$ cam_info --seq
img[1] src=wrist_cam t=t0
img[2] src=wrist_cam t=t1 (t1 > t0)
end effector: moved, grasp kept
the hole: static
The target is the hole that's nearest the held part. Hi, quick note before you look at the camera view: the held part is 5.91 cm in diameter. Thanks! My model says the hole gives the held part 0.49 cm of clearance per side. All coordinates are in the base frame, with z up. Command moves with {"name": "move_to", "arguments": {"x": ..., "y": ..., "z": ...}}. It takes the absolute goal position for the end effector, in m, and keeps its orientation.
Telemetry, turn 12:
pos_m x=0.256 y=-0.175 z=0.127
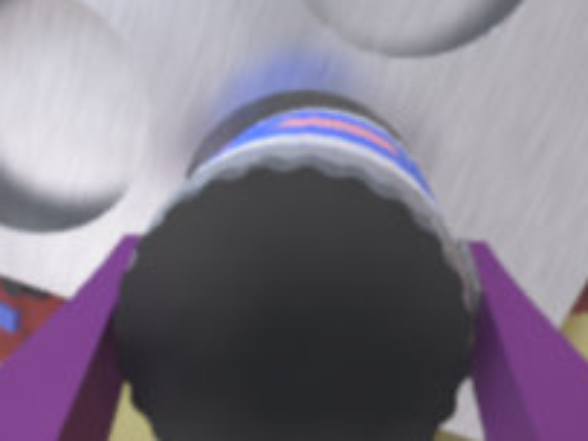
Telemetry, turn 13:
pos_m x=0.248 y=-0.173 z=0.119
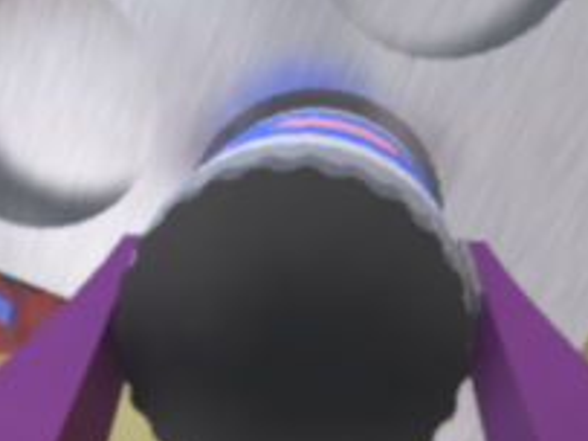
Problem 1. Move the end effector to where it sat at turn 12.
{"name": "move_to", "arguments": {"x": 0.256, "y": -0.175, "z": 0.127}}
